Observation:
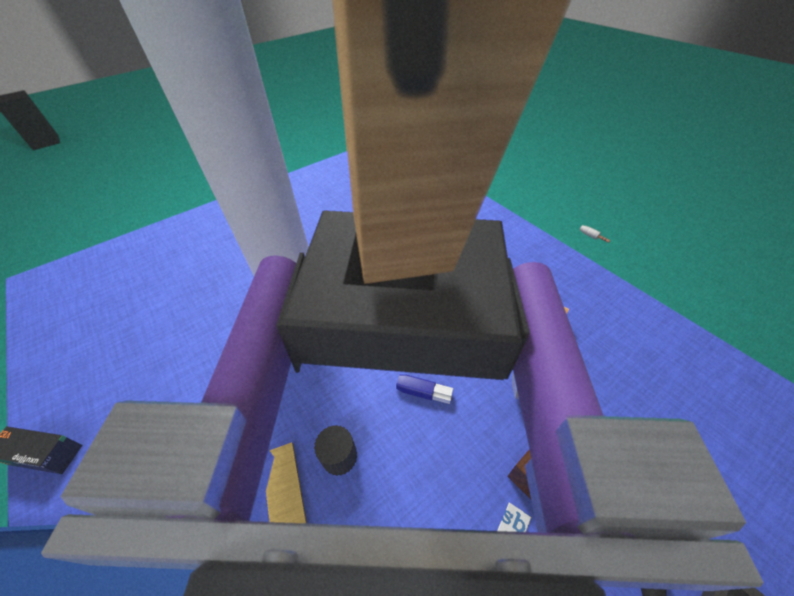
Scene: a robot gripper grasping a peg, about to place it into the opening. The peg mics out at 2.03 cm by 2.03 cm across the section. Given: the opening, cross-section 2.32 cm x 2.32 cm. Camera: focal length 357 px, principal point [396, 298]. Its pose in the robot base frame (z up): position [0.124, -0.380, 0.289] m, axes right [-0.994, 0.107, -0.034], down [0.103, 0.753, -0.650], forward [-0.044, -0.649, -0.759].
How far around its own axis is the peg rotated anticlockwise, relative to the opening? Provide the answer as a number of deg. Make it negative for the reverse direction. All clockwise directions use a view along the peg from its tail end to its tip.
16

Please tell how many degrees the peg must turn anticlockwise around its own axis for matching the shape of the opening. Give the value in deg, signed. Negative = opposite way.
-16

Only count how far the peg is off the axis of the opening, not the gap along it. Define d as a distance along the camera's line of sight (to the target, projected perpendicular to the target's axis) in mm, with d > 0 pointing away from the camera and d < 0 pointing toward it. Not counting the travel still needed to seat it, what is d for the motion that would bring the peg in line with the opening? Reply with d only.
4.6

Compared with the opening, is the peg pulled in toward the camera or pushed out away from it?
Pulled in

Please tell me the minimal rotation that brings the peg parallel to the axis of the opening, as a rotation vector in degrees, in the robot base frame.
[18, 1, 1]

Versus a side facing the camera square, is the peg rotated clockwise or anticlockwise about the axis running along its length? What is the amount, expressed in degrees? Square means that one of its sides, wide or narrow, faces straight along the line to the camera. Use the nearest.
16 deg anticlockwise

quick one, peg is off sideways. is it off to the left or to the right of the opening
to the right

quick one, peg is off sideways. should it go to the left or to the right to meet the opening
to the left

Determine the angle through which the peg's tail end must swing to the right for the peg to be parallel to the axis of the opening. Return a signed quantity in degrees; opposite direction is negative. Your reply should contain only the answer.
-3

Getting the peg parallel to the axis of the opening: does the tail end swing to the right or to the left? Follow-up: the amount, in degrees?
3 deg left

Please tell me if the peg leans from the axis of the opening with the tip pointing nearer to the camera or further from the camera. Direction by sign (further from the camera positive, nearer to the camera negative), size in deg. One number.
18

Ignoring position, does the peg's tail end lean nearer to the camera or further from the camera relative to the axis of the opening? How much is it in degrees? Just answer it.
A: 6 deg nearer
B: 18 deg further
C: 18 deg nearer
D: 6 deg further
C

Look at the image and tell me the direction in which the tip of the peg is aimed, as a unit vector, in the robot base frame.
[0.05, -0.31, -0.95]
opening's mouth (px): [394, 255]
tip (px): [401, 238]
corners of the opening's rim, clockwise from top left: [357, 224], [438, 229], [437, 291], [342, 284]
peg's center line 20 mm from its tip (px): [408, 180]
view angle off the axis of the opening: 47 deg
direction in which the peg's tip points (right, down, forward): [-0.05, 0.39, 0.92]
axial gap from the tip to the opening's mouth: 9.5 mm
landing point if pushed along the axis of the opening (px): [400, 267]
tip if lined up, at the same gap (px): [394, 226]
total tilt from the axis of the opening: 18 deg
